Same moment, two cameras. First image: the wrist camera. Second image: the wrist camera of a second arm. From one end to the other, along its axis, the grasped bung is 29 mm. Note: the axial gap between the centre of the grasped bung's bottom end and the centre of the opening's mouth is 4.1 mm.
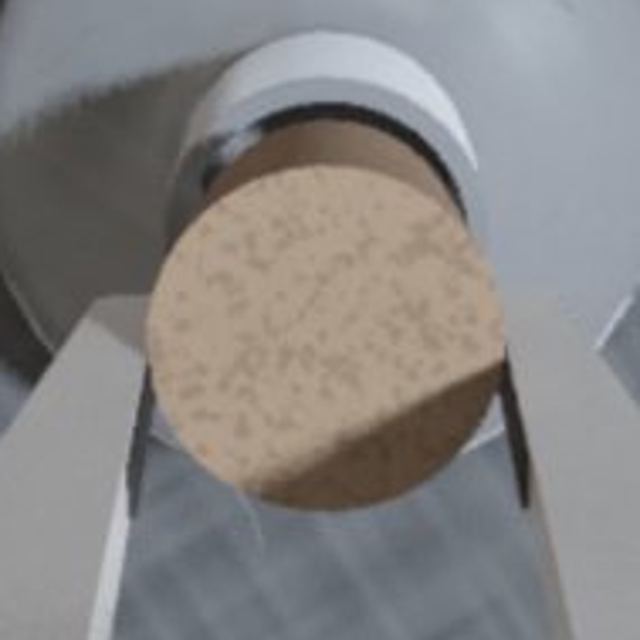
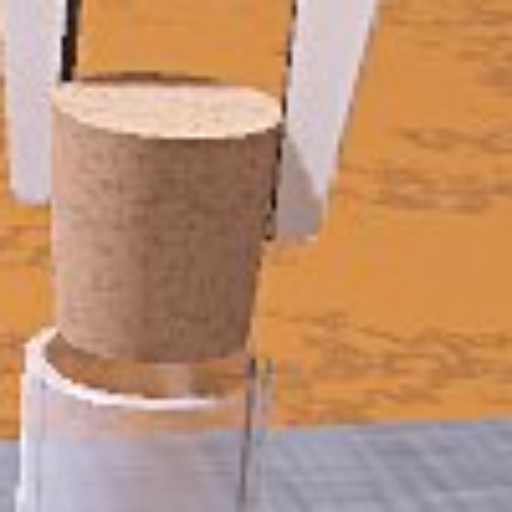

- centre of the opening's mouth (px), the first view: [327, 241]
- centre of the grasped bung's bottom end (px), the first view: [327, 252]
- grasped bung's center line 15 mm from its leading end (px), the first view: [327, 294]
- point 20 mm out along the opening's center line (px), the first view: [328, 296]
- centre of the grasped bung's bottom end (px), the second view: [151, 327]
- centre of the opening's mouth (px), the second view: [149, 357]
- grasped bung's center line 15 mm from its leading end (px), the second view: [159, 215]
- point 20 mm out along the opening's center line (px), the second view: [159, 208]
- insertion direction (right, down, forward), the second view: [-0.06, 0.93, 0.37]
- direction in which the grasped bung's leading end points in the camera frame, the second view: [-0.07, 0.93, 0.37]
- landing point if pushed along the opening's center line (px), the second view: [149, 357]
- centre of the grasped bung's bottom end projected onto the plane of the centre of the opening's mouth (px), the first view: [327, 241]
